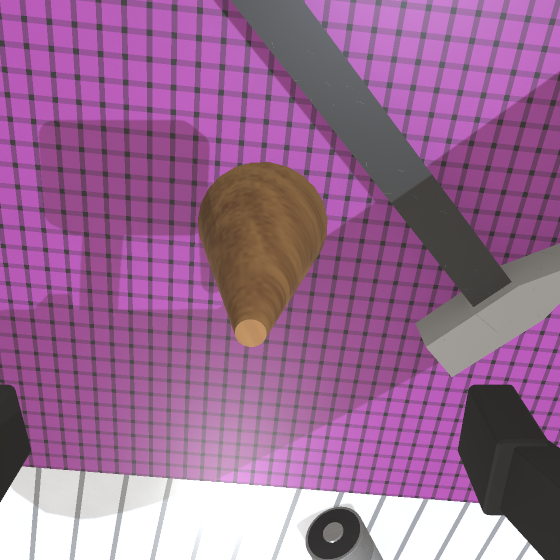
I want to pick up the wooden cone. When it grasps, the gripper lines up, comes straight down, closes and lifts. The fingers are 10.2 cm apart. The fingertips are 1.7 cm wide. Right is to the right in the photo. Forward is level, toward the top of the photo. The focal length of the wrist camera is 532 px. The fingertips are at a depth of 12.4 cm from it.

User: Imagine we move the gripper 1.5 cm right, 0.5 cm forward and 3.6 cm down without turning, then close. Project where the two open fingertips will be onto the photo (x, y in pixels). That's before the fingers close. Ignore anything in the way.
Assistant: [126, 324] and [477, 323]

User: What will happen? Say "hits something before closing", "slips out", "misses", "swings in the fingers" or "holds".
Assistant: holds
